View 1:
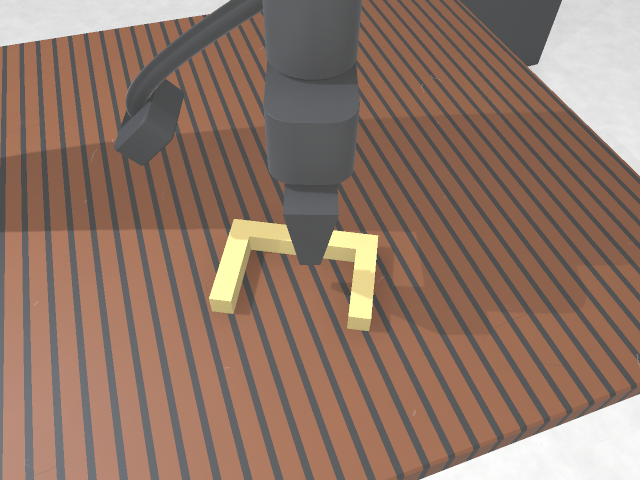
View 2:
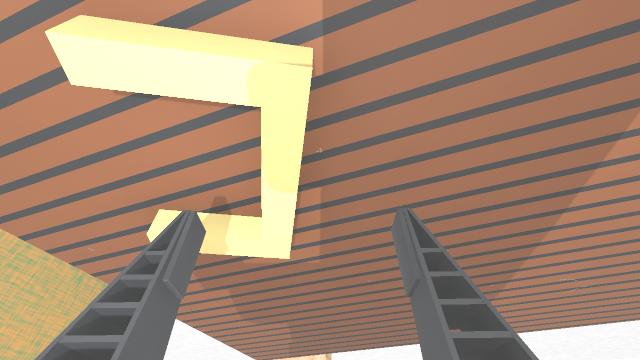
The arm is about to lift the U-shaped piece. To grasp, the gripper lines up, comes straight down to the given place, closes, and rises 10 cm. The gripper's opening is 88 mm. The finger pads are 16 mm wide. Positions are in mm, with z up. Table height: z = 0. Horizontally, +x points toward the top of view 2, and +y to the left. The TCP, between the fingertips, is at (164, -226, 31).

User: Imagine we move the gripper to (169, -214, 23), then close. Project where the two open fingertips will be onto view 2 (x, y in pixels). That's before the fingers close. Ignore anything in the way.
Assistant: (178, 199) and (367, 197)

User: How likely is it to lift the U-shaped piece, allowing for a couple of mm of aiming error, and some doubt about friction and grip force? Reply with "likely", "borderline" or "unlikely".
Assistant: unlikely

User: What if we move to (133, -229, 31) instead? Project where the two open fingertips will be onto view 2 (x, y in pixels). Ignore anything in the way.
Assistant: (224, 256) and (388, 254)

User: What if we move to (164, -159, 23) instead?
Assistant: (67, 207) and (251, 205)

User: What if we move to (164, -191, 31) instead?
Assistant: (126, 220) and (318, 218)

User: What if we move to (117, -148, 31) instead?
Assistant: (90, 272) and (244, 270)

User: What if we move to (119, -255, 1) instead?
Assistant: (281, 225) and (416, 224)
